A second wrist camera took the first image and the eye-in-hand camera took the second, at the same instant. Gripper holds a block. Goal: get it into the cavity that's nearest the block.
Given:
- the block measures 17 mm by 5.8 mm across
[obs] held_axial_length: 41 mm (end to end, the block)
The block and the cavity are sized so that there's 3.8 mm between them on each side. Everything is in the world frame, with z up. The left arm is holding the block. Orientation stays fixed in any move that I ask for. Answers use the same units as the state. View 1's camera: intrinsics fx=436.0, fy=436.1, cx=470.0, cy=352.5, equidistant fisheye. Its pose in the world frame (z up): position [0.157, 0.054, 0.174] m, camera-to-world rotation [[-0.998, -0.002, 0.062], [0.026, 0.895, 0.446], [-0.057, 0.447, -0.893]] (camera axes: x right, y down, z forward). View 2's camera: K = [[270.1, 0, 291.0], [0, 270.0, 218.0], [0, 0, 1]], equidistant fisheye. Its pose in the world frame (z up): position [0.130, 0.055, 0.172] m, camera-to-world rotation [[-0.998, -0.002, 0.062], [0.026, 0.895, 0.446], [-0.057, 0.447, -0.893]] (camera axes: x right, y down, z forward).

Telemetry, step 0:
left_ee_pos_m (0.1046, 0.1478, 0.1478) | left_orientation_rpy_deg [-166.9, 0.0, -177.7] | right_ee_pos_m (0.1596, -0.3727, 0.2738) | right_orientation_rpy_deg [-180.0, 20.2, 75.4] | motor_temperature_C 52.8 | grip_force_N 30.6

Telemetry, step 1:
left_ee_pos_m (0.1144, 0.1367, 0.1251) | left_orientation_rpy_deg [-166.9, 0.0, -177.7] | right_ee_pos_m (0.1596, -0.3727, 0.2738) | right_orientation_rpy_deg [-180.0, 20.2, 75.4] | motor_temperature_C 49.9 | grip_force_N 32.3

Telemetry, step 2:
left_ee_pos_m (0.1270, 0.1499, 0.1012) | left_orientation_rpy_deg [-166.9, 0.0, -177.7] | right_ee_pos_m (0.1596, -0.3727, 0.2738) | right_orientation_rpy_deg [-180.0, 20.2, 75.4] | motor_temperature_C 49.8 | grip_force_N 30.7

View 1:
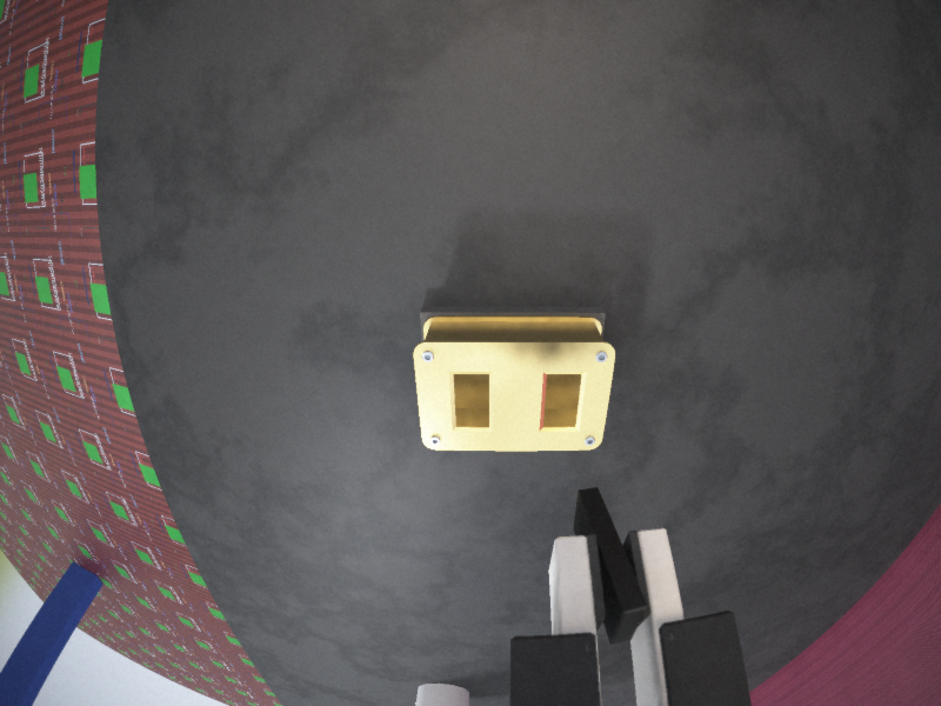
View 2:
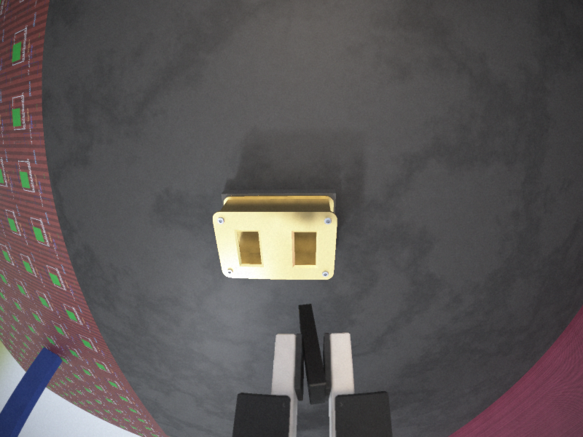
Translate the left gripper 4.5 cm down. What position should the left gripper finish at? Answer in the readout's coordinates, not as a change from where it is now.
(0.1270, 0.1499, 0.0562)
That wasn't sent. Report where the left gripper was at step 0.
(0.1046, 0.1478, 0.1478)
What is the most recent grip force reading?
30.7 N
